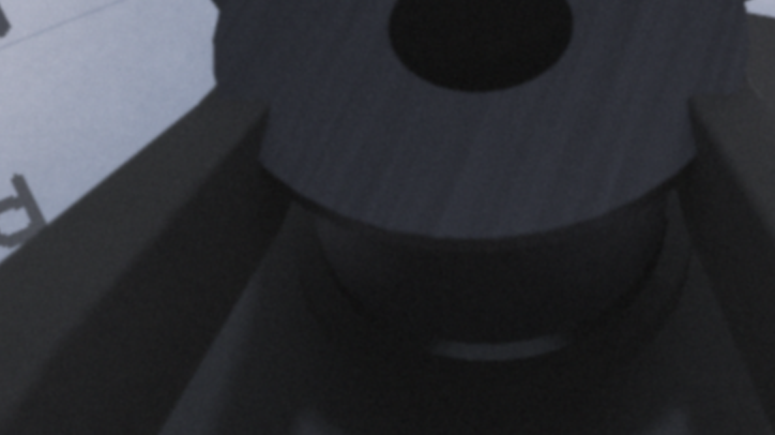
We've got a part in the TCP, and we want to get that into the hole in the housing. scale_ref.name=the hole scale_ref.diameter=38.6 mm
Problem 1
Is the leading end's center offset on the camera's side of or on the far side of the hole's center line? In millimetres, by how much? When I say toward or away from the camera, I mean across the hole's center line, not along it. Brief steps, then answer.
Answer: Leading end at (491, 196), hole at (492, 211)
Gap along the axis ≈ 4.3 mm
Pushed straight in, it lands at (492, 220)
Its miss has a component of 8.6 px towards the camera
Scale that way ≈ 7.15 px/mm
Offset = 8.6 / 7.15 = 1.2 mm
Answer: Camera's side, 1.2 mm
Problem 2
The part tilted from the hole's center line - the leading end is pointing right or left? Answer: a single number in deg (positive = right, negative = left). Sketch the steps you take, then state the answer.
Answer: Leading end at (491, 196)
20 mm back along its center line: (483, 70)
If it were straight, that would be at (483, 70)
The difference has a component of 0.0 px right
At about 10.11 px/mm, that's 0.0 / 10.11 = 0.0 mm
Its upper end leans asin(0.0 / 20) = 0° that way
Answer: 0
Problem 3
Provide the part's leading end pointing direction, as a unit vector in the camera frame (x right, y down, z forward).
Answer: [0.02, 0.68, 0.74]
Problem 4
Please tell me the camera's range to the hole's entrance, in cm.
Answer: 17.3 cm
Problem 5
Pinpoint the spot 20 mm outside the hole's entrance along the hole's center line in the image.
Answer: (485, 90)
